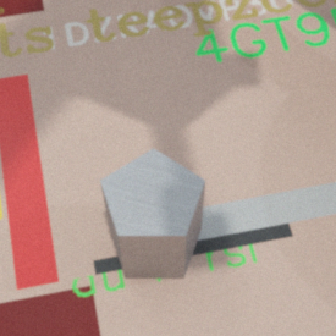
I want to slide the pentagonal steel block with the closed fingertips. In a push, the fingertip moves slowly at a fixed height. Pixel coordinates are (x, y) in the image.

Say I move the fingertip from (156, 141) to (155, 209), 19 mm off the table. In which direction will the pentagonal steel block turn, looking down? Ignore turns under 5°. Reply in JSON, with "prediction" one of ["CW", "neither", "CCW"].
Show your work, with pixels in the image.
In the image, it goes mostly down.
The center of mass is at (154, 220).
The push's line passes through the center of mass.
Pushing down, through the center of mass, slides it with almost no turn.
Answer: {"prediction": "neither"}
